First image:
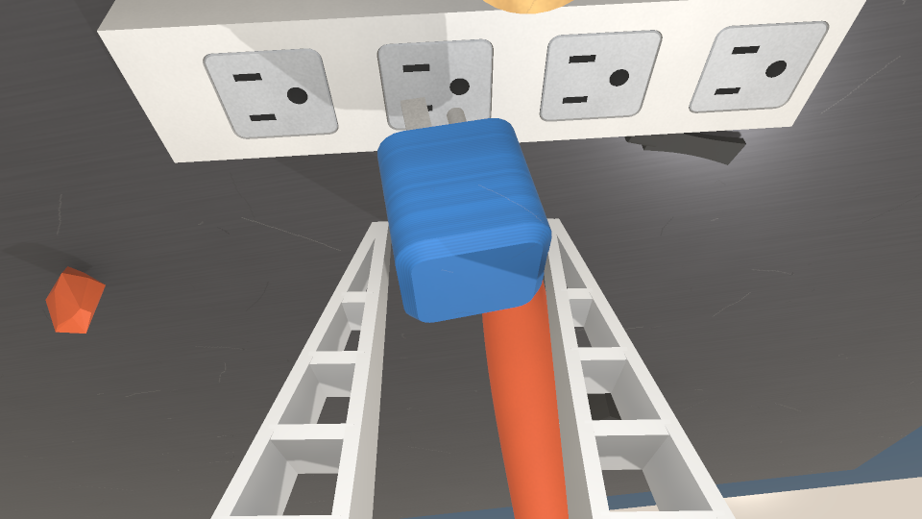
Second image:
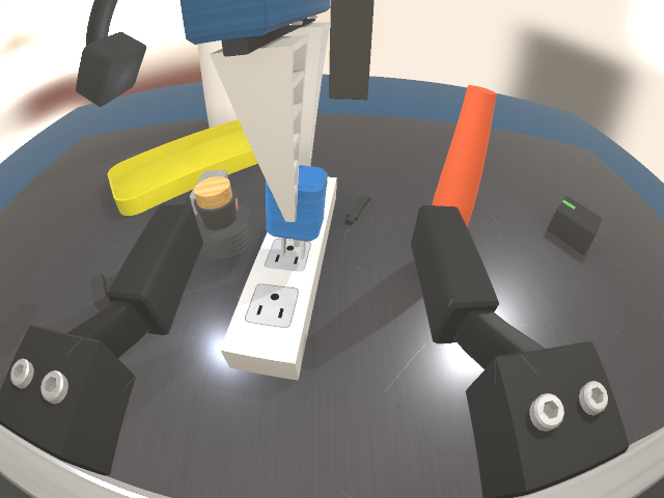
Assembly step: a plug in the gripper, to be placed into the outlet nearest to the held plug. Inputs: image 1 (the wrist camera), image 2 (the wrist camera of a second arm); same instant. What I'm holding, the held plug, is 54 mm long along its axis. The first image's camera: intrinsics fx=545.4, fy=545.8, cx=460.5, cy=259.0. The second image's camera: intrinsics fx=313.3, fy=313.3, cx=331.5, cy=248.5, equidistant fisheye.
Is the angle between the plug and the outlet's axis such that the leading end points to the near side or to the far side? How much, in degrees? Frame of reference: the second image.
near side, 6 degrees
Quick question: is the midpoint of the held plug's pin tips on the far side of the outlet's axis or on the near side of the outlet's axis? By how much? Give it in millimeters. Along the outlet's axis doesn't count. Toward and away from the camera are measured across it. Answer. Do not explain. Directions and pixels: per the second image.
near side, 2.9 mm
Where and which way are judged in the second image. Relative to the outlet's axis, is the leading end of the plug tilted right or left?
left
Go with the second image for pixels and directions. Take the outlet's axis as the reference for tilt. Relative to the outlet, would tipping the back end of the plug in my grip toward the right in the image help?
No
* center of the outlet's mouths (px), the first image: [437, 88]
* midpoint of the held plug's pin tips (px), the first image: [433, 116]
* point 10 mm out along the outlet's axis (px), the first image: [439, 112]
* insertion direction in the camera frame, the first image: [-0.07, -0.80, 0.60]
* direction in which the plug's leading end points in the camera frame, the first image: [-0.20, -0.81, 0.55]
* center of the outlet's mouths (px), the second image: [288, 253]
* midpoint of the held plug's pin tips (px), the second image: [295, 250]
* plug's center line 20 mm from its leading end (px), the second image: [295, 224]
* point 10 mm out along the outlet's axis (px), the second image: [287, 242]
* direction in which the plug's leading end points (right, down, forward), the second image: [-0.09, 0.81, 0.58]
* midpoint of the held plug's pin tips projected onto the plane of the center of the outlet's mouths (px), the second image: [295, 256]
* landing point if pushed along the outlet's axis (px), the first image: [432, 104]
